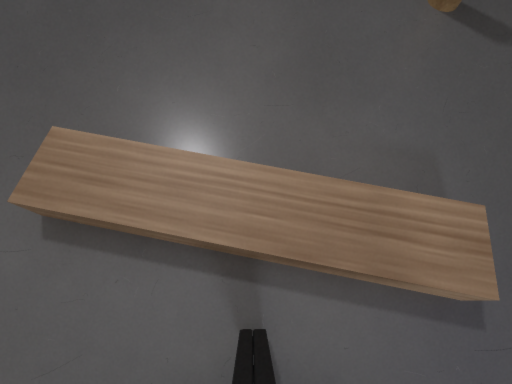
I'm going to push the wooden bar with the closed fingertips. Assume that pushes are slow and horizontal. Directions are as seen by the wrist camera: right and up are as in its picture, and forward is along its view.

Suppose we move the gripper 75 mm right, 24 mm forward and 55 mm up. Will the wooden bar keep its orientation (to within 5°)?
No.

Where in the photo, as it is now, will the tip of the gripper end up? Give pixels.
(398, 205)

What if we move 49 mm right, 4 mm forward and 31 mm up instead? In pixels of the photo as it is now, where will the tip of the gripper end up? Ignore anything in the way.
(365, 263)

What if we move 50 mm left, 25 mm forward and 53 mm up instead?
(156, 209)
